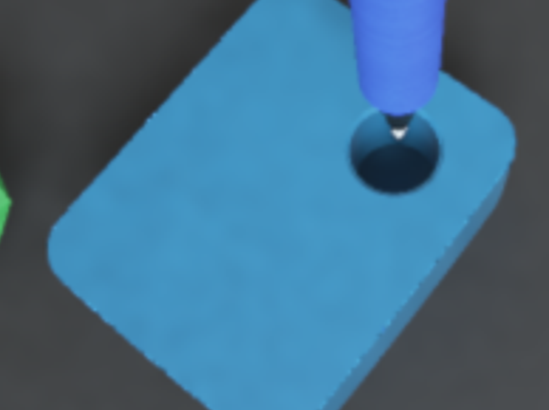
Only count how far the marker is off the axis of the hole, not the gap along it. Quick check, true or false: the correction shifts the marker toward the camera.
False
